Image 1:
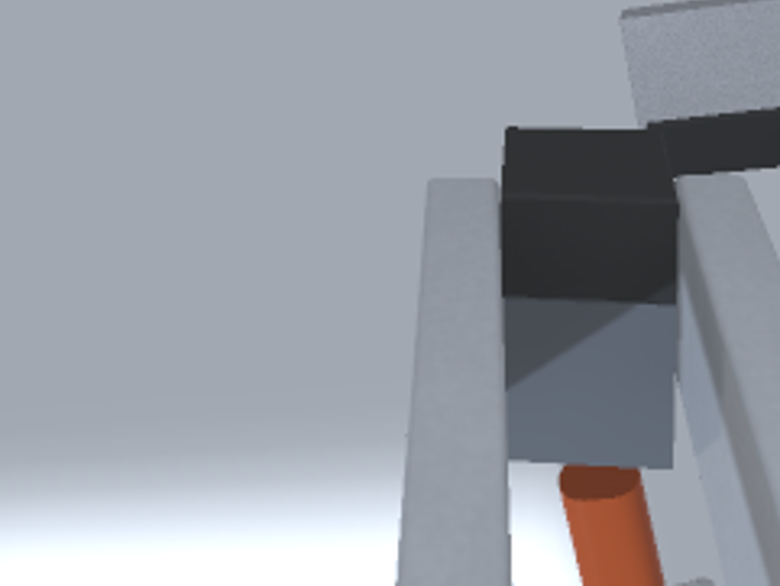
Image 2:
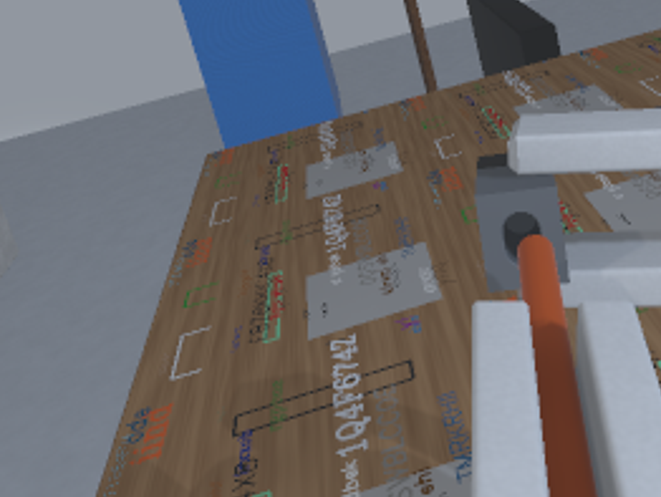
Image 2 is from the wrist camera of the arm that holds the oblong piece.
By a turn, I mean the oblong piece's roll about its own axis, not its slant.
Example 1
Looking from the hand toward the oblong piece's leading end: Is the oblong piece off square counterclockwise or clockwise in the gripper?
Counterclockwise

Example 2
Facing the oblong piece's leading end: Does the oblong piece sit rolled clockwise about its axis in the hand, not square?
Yes

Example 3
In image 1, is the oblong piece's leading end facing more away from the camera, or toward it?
Toward
